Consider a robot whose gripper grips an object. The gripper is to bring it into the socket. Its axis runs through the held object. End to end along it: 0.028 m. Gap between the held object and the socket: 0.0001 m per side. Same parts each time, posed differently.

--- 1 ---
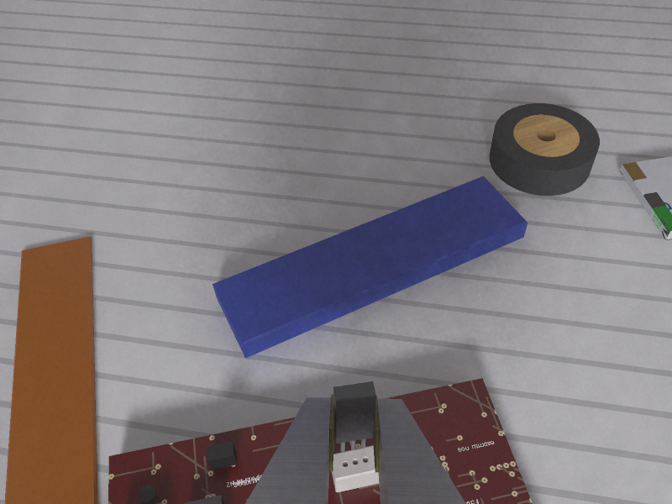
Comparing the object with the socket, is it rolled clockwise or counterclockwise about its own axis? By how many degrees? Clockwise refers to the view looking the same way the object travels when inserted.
2 degrees clockwise
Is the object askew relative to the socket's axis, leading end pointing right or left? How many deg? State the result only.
2 degrees left
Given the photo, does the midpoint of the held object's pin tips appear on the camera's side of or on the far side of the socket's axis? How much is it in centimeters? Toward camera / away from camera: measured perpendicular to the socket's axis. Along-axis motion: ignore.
0.2 cm to the far side

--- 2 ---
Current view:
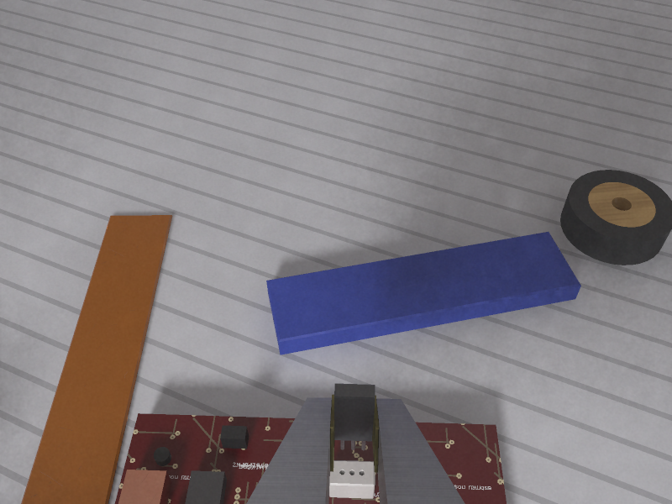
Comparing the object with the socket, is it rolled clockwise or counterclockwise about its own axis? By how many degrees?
0 degrees
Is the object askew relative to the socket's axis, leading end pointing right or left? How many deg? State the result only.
0 degrees
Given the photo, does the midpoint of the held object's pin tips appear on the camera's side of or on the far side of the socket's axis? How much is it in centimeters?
0.0 cm

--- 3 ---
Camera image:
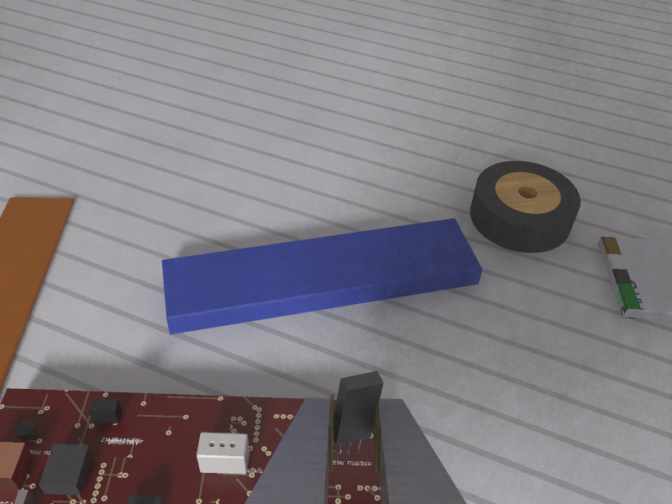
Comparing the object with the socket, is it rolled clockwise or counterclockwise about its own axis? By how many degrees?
20 degrees counterclockwise
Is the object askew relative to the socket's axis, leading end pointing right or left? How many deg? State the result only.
5 degrees left
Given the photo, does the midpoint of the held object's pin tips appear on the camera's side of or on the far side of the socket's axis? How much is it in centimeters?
0.6 cm to the camera's side
